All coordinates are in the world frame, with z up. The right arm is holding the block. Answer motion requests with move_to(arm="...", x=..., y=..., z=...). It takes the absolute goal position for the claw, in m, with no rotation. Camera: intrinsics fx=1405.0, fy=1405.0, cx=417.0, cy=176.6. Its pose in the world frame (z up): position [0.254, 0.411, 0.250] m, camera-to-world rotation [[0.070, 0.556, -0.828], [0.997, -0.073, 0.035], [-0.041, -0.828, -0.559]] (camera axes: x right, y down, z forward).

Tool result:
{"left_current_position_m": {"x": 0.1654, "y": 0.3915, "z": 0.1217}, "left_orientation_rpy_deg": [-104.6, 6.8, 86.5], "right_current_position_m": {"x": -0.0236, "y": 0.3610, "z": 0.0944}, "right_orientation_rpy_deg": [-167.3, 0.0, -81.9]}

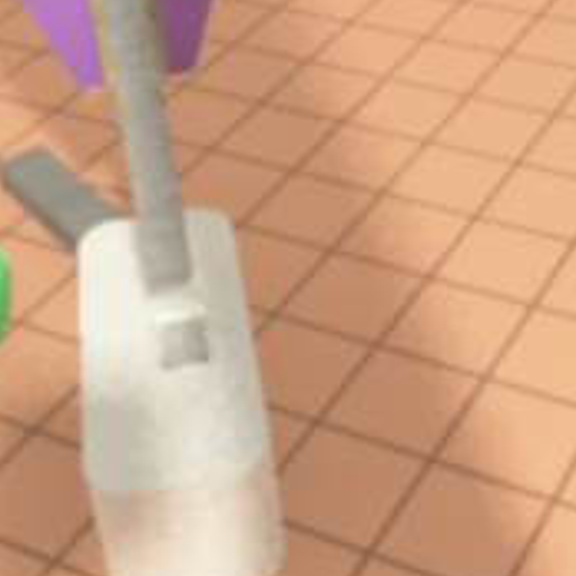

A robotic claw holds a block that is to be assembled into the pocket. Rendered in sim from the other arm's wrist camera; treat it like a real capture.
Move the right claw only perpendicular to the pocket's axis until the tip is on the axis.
move_to(arm="right", x=-0.0272, y=0.3605, z=0.0944)
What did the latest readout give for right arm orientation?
[-167.3, 0.0, -81.9]
